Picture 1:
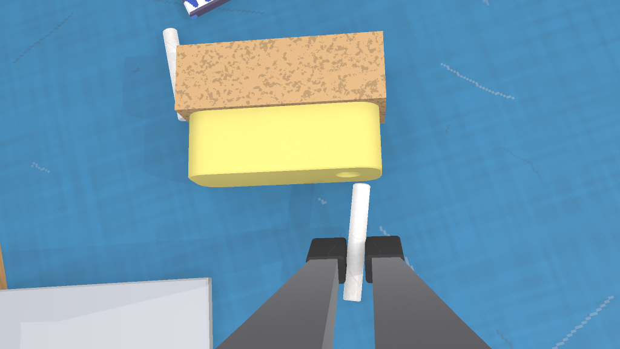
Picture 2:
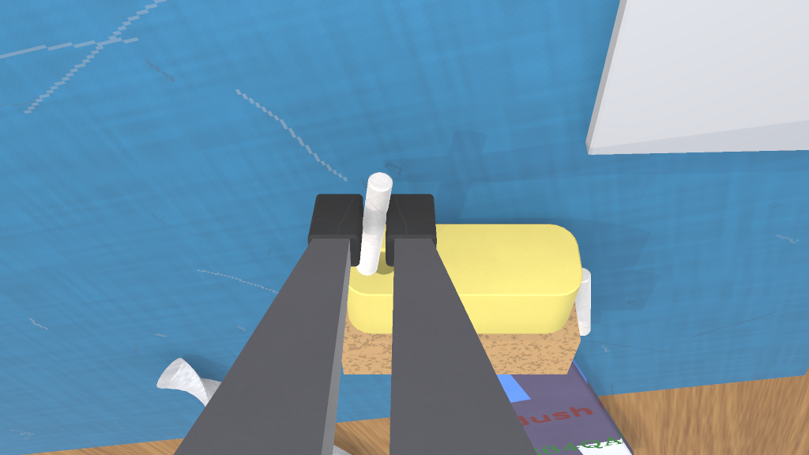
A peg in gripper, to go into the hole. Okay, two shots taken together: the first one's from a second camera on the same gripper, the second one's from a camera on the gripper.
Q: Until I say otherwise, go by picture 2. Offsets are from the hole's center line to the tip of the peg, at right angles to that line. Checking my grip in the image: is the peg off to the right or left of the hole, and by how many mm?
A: Left, 3.9 mm
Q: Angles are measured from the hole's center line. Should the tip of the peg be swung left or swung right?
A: It should be swung right.
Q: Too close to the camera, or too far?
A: Too close.
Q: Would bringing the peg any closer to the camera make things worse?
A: Yes
